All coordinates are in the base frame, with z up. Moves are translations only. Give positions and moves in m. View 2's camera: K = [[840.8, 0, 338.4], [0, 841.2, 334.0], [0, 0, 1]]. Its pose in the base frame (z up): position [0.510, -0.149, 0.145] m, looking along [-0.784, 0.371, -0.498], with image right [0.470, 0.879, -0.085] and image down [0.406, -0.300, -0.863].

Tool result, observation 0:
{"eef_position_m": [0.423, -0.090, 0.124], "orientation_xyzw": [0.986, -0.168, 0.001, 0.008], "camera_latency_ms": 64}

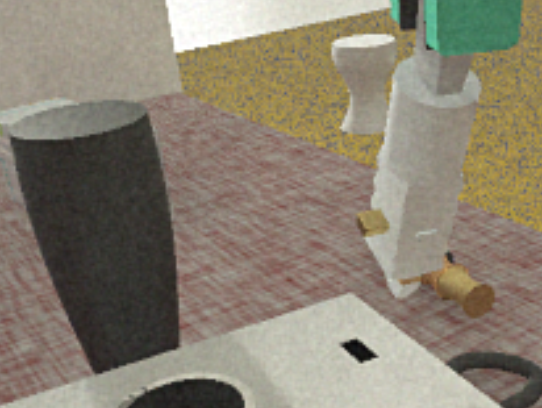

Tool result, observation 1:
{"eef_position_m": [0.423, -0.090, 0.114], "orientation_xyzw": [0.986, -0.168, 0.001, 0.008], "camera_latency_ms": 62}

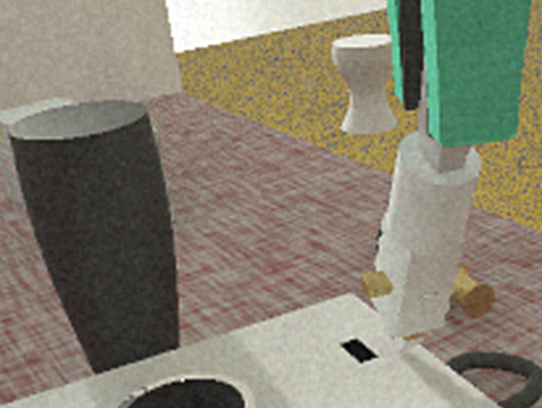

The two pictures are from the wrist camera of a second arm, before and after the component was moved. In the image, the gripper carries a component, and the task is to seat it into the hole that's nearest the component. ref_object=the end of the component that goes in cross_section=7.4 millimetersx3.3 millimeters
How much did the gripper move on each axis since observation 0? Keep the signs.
[0.000, 0.000, -0.010]
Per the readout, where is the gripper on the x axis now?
0.423
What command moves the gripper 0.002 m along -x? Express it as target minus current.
[-0.002, 0.000, 0.000]
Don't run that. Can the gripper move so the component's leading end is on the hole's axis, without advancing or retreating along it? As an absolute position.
[0.419, -0.096, 0.114]
